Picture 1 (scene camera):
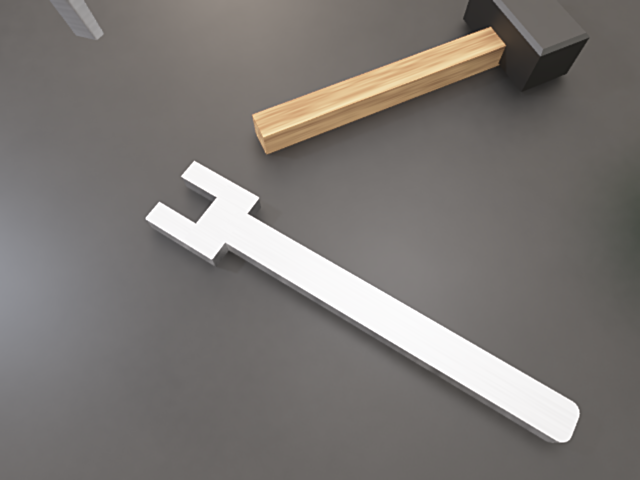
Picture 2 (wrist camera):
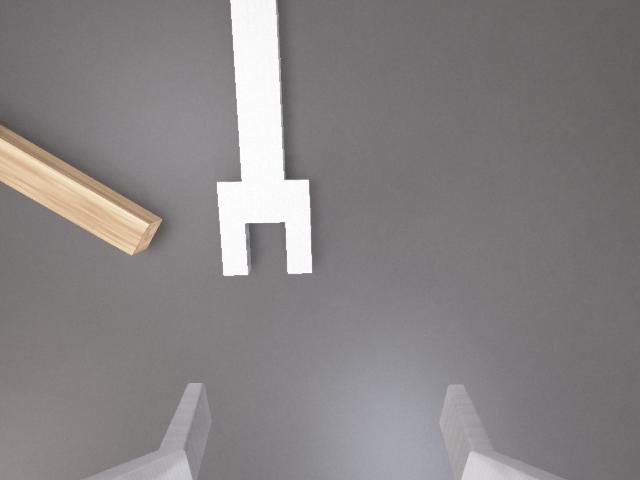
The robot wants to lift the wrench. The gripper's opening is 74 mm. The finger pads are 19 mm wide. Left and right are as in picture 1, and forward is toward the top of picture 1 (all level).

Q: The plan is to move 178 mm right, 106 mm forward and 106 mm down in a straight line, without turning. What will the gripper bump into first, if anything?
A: Nothing
